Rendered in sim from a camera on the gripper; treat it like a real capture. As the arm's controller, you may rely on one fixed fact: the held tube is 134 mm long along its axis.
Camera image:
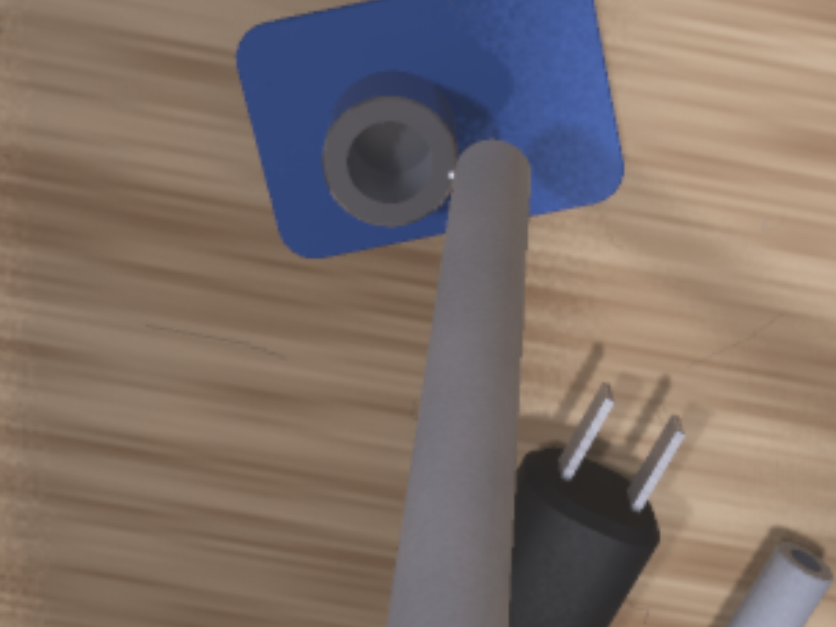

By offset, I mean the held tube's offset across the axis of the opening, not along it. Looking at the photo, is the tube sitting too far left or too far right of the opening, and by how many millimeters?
Too far right, 14.9 mm
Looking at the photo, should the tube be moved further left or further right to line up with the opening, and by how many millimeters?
Further left, 14.9 mm
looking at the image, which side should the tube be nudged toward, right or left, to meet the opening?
left
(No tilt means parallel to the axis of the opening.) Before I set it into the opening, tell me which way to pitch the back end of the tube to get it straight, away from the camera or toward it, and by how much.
Toward the camera by 8°
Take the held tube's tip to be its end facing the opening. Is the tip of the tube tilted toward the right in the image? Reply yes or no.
yes
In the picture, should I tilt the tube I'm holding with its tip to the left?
Yes
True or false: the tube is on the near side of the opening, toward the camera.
True
